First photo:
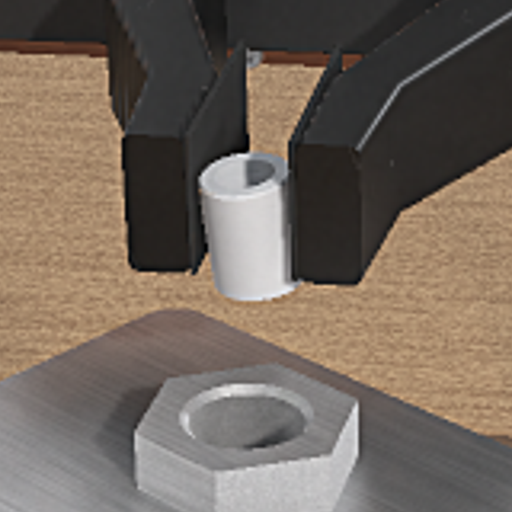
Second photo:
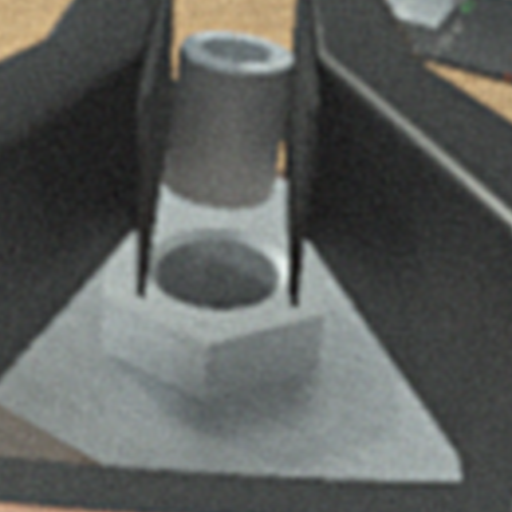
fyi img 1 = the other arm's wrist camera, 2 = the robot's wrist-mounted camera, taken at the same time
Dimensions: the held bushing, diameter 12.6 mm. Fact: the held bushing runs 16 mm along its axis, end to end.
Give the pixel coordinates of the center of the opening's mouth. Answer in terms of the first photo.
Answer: [246, 415]

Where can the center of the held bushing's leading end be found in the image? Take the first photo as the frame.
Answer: [260, 276]

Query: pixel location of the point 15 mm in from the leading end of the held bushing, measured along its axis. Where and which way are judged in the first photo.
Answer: [245, 179]

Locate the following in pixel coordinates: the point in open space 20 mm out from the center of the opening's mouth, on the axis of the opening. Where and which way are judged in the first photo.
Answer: [242, 282]

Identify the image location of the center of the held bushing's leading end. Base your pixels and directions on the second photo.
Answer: [217, 183]

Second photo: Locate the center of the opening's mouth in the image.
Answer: [217, 267]

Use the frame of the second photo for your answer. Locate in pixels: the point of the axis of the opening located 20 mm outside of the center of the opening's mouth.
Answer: [226, 125]

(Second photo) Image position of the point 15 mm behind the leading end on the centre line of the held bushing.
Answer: [237, 57]

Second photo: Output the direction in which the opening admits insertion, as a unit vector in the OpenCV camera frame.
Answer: [-0.06, 0.88, 0.48]

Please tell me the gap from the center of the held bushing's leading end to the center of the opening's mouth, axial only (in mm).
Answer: 17 mm

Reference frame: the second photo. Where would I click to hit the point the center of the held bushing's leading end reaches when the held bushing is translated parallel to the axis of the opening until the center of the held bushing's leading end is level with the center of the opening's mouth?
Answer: [210, 306]

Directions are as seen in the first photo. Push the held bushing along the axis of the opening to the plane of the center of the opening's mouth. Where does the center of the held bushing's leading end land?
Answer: [263, 387]

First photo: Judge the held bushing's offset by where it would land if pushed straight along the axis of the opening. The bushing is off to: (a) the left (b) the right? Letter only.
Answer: b

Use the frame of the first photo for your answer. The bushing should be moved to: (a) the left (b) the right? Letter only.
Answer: a

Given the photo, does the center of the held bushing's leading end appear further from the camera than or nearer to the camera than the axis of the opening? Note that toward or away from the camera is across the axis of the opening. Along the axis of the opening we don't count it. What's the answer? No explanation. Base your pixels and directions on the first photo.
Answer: Further

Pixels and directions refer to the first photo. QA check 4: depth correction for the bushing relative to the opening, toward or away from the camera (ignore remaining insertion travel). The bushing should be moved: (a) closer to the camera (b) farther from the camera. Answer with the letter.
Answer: a

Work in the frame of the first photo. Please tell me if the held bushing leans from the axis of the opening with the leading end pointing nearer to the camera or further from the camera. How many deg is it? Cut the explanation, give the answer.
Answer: Further, 4 deg
